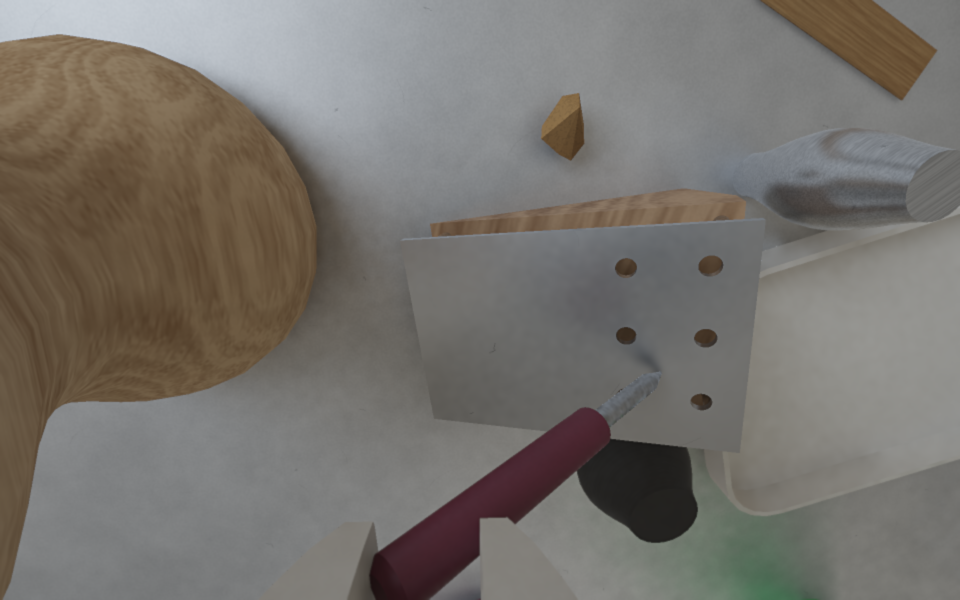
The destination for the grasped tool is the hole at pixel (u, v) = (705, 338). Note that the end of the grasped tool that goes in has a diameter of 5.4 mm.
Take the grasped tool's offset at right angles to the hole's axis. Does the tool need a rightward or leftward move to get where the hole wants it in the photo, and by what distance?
Rightward, 13.6 mm

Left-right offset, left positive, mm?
13.6 mm

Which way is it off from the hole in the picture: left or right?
Left

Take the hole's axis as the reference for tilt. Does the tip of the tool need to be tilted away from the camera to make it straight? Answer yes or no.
no

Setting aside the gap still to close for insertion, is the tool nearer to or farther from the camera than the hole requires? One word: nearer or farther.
farther

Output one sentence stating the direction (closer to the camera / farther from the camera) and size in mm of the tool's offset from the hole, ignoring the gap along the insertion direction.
The tool is 9.3 mm farther from the camera.

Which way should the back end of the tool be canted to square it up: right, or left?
It should be canted right.

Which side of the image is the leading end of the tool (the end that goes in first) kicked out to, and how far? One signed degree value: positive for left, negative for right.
-25.0°
